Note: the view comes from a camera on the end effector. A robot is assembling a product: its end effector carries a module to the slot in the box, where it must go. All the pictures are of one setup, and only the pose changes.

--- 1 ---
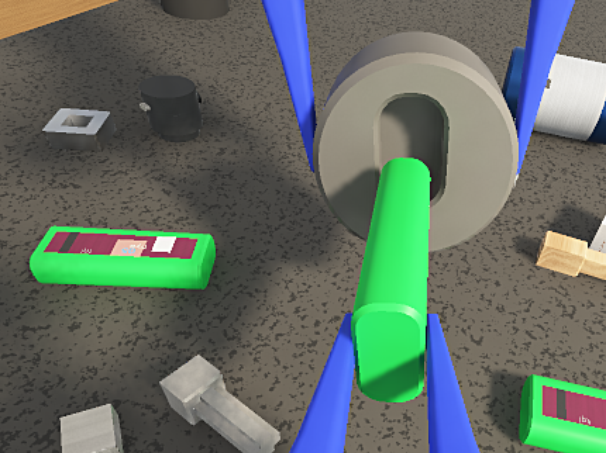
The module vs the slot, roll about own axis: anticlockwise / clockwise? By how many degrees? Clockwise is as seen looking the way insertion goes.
0.0°

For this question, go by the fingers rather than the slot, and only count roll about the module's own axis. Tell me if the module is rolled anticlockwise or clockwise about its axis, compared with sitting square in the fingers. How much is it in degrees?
0.0°

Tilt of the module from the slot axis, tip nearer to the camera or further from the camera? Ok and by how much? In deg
0.0°

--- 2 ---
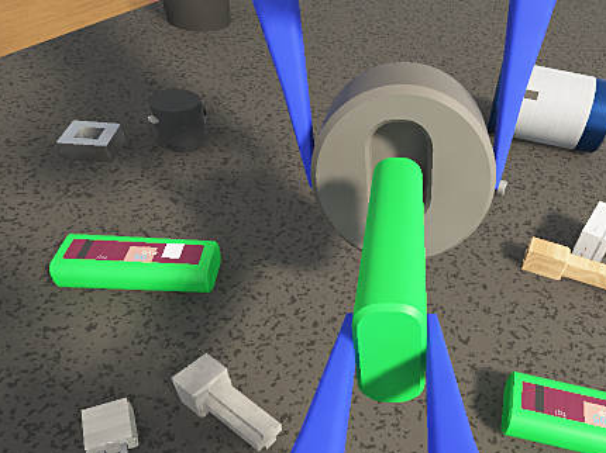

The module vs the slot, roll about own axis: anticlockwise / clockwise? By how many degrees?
0.0°

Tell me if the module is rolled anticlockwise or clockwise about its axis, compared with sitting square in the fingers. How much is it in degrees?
0.0°

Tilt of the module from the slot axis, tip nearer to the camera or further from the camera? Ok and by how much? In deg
0.0°

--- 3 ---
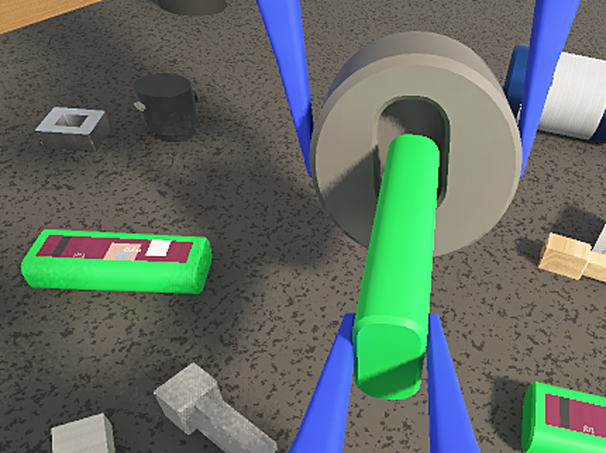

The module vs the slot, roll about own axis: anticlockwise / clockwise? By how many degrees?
clockwise, 3.8°

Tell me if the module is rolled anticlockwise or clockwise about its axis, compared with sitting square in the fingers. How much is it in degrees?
clockwise, 3.5°

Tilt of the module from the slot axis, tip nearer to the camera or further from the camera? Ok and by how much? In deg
nearer, 7.4°

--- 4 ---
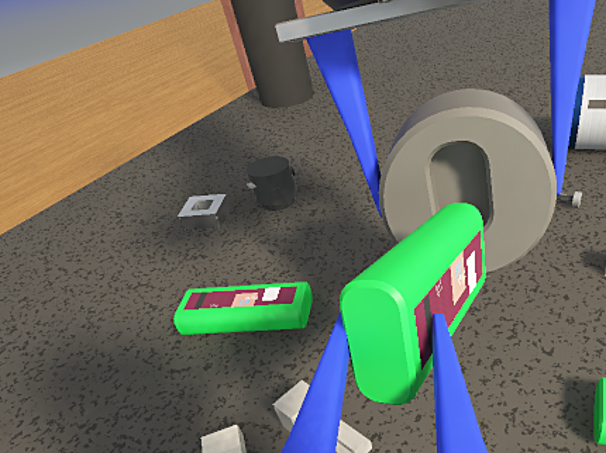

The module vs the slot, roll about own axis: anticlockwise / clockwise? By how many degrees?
clockwise, 1.0°

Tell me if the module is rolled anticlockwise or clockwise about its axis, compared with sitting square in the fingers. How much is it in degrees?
anticlockwise, 7.9°

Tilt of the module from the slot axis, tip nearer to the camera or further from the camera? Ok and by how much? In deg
further, 10.6°

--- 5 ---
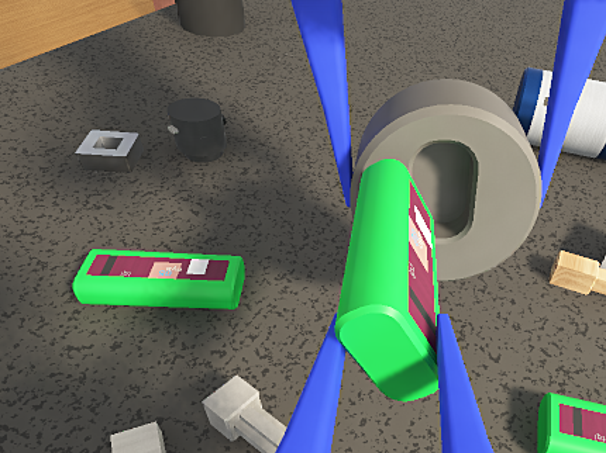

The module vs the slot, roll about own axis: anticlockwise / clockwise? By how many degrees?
anticlockwise, 27.3°

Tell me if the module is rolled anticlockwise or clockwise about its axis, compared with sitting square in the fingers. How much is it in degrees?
anticlockwise, 27.3°

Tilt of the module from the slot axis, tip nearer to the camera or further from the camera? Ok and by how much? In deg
0.0°
